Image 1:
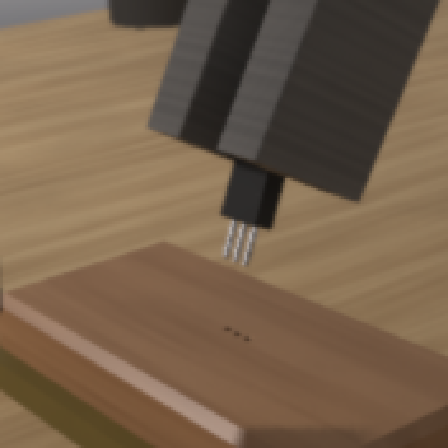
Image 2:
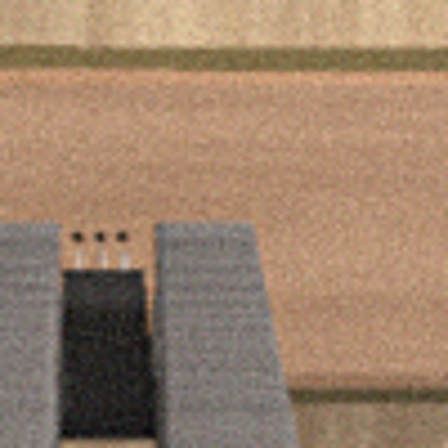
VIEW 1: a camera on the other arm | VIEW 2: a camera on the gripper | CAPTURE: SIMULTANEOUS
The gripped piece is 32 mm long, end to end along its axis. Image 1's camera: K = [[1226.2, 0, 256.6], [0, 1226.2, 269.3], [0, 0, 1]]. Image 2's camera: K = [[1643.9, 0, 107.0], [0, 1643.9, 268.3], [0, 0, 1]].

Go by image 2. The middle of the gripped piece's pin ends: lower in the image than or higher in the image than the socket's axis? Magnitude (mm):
lower, 1 mm
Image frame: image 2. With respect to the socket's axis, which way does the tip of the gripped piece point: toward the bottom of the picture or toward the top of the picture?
up
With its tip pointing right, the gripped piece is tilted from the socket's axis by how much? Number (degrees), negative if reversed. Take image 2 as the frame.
-1
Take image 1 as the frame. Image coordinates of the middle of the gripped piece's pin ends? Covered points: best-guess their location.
(235, 261)
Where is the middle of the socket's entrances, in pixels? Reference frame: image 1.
(237, 333)
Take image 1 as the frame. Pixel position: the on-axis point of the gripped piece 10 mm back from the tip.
(252, 196)
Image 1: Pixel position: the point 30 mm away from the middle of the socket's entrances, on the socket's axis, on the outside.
(218, 144)
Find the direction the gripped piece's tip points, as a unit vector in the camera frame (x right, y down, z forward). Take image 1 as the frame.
[-0.25, 0.96, 0.09]
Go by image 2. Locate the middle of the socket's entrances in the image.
(100, 237)
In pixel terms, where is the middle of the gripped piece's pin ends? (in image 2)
(101, 253)
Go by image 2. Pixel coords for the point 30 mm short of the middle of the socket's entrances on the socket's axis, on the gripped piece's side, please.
(102, 256)
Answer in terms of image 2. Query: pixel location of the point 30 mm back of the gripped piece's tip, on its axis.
(109, 412)
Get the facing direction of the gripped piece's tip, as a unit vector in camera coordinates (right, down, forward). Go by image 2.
[-0.03, -0.49, 0.87]
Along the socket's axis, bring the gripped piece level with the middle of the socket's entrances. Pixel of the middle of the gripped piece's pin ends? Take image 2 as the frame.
(100, 246)
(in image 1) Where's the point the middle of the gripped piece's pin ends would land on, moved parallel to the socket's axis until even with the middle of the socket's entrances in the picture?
(242, 331)
